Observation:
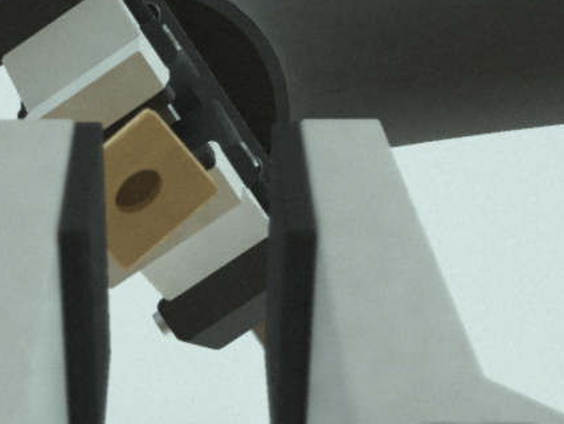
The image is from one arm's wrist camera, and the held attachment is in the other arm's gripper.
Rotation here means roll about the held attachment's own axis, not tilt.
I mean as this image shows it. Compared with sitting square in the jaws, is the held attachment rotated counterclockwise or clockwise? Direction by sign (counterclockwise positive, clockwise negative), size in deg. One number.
7
